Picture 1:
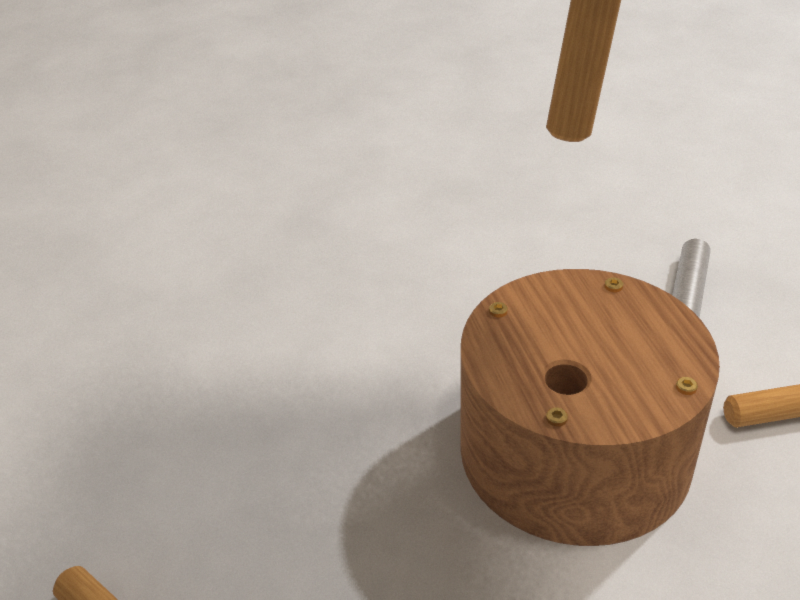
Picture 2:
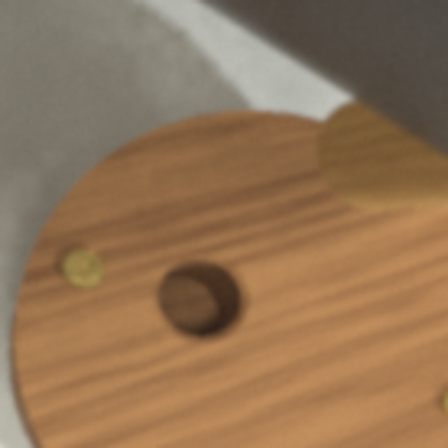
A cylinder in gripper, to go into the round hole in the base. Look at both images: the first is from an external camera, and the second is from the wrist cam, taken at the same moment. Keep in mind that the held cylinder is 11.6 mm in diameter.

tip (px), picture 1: (567, 135)
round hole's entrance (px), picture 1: (566, 376)
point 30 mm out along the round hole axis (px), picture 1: (574, 304)
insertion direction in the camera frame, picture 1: [0.04, 0.76, 0.65]
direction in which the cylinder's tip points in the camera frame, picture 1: [-0.11, 0.86, 0.50]
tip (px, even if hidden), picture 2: (361, 155)
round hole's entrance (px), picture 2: (201, 297)
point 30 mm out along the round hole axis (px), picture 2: (235, 273)
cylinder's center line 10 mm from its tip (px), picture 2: (407, 149)
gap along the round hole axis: 84 mm
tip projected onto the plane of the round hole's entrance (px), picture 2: (221, 264)
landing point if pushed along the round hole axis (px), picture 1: (547, 368)
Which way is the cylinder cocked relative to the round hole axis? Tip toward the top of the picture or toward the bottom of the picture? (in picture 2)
up
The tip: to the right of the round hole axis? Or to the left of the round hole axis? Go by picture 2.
right
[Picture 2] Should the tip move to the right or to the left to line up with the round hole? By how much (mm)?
3 mm left
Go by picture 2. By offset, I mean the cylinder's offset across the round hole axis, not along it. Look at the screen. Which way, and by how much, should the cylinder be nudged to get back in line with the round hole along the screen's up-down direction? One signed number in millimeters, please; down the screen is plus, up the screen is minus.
+6 mm
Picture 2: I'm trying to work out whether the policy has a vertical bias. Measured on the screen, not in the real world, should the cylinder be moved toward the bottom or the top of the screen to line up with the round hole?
Bottom
